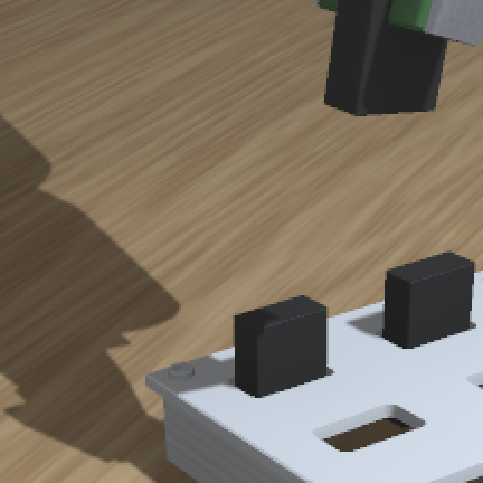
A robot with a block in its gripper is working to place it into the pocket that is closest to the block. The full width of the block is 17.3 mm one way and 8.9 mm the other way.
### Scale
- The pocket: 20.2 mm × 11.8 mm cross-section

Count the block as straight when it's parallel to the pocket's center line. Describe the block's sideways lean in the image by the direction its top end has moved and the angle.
Right, 8°
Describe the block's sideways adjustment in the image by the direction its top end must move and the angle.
Left, 8°
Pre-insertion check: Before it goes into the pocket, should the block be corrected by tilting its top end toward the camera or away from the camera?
Its top end should be tilted 3° toward the camera.
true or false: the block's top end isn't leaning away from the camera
false
